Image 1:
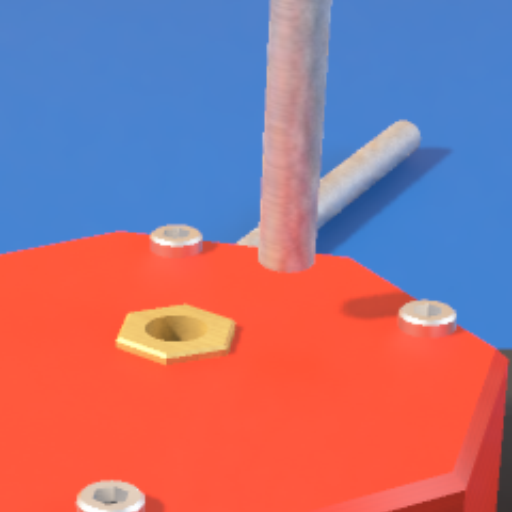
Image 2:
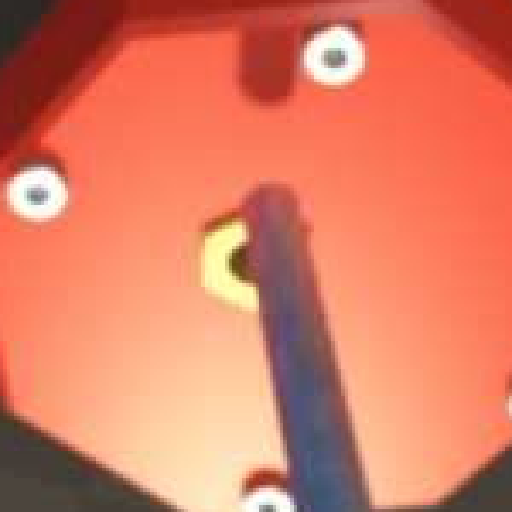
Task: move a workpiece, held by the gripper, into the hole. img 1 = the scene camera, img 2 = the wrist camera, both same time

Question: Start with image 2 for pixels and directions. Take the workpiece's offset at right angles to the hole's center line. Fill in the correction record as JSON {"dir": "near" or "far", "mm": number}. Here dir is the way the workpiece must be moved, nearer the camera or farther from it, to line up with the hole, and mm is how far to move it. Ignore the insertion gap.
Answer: {"dir": "far", "mm": 13.6}
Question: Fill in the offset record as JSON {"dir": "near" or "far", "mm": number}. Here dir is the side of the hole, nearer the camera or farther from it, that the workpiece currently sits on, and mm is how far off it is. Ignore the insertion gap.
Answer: {"dir": "near", "mm": 13.6}
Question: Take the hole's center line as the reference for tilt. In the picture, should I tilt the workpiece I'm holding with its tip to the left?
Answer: No
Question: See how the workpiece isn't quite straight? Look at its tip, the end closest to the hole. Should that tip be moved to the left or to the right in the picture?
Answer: Right
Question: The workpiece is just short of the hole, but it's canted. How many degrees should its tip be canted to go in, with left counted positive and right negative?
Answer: -5°
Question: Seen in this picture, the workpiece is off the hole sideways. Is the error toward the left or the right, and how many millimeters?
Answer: Toward the right, 2.0 mm
